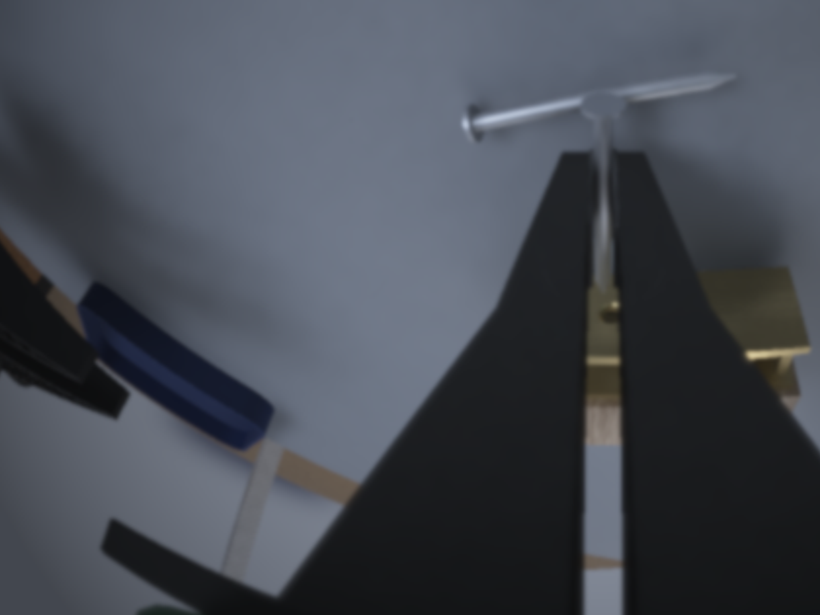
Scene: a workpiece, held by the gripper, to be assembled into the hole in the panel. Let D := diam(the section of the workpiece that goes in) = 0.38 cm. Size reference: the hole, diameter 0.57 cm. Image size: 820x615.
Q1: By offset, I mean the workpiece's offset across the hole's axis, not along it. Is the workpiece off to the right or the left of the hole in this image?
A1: The left
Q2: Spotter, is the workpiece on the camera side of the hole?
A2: No
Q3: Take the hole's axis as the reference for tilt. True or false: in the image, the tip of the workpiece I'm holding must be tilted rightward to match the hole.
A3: True
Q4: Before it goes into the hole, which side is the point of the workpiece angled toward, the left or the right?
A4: It's angled toward the left.
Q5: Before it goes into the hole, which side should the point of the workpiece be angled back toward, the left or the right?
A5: It should be angled back toward the right.
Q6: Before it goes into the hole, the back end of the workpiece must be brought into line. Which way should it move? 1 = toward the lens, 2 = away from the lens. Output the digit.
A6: 2
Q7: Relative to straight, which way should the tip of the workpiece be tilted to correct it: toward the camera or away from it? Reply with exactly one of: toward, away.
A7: toward
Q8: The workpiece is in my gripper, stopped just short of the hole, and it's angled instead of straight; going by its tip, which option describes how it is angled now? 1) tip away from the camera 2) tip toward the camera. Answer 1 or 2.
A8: 1
